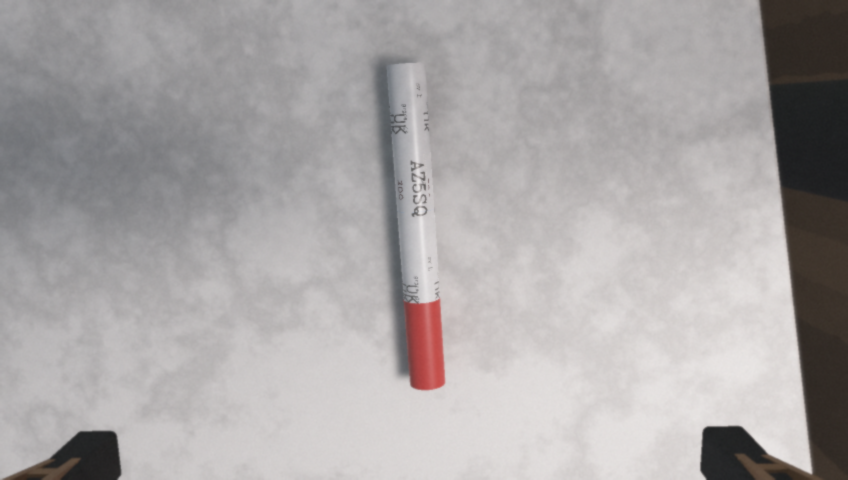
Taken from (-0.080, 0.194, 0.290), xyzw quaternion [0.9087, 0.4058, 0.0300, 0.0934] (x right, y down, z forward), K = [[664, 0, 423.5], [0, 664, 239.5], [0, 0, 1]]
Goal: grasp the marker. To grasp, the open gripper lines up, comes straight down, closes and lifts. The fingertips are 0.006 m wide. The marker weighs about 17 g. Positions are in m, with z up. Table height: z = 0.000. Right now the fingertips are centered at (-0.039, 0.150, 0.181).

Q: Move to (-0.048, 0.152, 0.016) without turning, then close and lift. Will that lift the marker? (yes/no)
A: no
